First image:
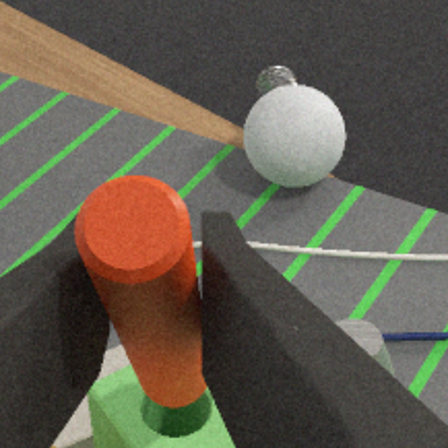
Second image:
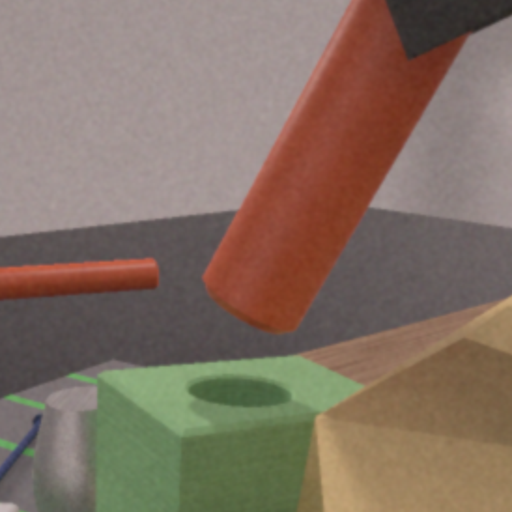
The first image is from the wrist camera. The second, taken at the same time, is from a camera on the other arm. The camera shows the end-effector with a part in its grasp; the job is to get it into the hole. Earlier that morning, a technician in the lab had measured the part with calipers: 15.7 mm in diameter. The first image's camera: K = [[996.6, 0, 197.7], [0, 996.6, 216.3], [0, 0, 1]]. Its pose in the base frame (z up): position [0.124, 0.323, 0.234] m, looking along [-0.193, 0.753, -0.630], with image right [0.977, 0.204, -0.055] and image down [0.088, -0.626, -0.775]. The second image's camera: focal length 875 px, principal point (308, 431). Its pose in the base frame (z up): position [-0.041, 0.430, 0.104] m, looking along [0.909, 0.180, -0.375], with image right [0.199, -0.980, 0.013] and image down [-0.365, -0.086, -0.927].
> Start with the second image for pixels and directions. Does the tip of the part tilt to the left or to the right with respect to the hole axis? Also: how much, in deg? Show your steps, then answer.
Tip at (245, 310)
30 mm back along its center line: (350, 124)
If it were straight, that would be at (259, 93)
The difference has a component of 92.4 px to the right
At about 7.32 px/mm, that's 92.4 / 7.32 = 12.6 mm
Its back end leans asin(12.6 / 30) = 25° that way, so its tip points to the left
Final answer: Left, 25°

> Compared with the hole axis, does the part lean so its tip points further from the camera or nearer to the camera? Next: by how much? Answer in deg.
Further, 4°
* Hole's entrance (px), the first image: (175, 406)
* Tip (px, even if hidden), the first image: (174, 372)
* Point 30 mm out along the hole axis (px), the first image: (172, 318)
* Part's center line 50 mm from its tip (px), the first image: (155, 307)
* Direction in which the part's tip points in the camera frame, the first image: [0.04, 0.37, 0.93]
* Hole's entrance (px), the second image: (240, 389)
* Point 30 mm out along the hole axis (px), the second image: (253, 185)
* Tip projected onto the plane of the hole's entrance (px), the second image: (240, 389)
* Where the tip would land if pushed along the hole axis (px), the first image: (176, 406)
